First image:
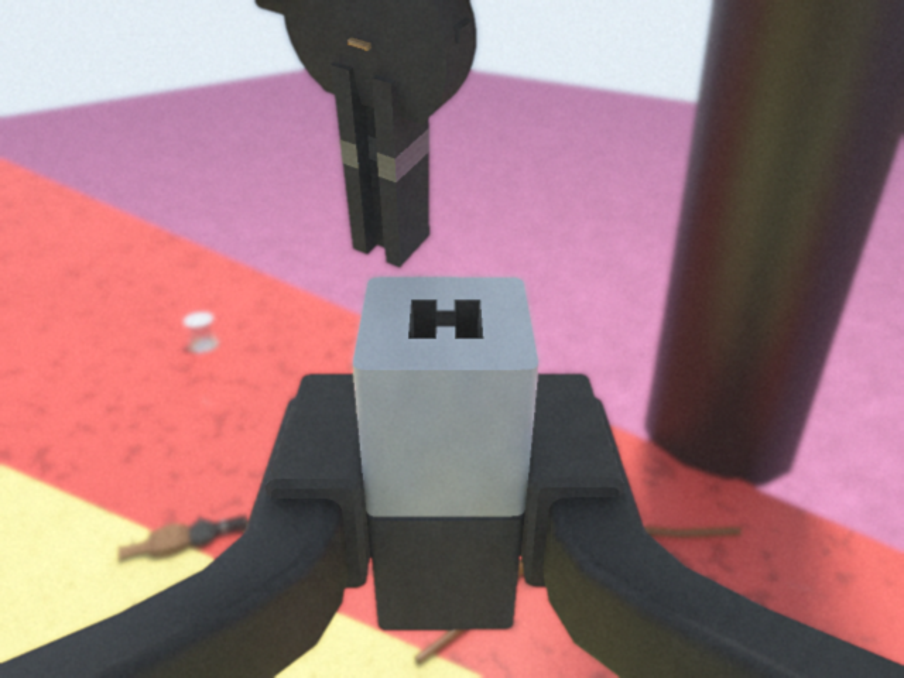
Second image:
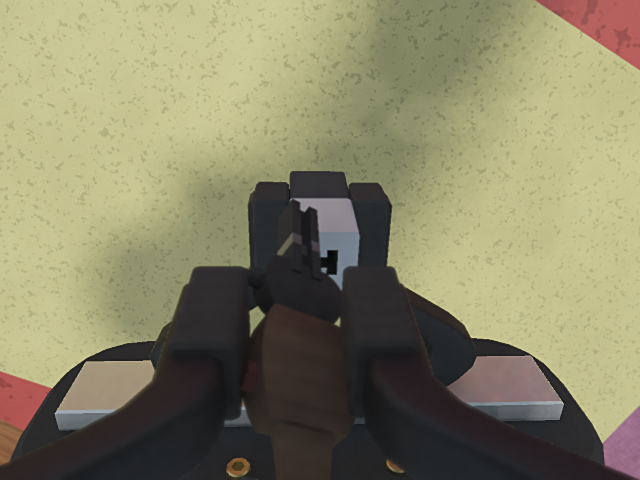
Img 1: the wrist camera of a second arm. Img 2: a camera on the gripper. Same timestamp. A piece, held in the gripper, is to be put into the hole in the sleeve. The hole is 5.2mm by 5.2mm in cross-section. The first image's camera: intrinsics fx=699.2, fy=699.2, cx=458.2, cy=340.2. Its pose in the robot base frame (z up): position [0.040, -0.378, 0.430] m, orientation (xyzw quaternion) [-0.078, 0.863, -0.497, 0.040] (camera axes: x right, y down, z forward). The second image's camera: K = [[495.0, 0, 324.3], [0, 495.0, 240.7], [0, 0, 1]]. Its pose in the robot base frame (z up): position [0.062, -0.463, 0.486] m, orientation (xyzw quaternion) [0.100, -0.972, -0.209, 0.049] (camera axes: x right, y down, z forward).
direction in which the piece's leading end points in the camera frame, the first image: [-0.02, 0.67, 0.74]

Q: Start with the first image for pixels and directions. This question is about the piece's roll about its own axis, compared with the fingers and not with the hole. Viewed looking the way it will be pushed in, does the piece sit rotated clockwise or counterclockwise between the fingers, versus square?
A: clockwise
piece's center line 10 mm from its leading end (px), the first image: (385, 141)
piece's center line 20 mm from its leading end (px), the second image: (299, 303)

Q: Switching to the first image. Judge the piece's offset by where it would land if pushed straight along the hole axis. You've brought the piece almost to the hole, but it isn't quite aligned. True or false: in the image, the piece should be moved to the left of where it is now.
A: False

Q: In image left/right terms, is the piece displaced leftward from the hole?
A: Yes
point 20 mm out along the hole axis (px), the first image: (445, 29)

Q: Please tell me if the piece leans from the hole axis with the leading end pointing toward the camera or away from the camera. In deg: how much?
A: 14 deg away

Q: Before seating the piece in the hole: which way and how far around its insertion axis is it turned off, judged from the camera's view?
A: clockwise 30°

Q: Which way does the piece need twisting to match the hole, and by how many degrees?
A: Counterclockwise, 30°
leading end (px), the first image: (391, 244)
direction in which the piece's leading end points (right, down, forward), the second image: [-0.05, -0.67, 0.74]
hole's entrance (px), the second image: (322, 262)
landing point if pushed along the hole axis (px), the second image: (297, 211)
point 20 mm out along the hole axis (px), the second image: (329, 333)
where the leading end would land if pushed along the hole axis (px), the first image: (392, 253)
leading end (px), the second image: (297, 213)
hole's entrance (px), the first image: (445, 318)
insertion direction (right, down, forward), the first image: [-0.01, 0.82, 0.57]

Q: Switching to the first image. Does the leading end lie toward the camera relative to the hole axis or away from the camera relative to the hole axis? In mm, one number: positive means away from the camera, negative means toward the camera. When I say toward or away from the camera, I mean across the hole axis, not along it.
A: 10.6

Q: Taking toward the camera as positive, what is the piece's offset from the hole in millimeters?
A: -10.6 mm

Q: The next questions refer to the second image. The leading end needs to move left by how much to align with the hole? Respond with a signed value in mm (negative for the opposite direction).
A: -4.0

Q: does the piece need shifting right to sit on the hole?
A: yes
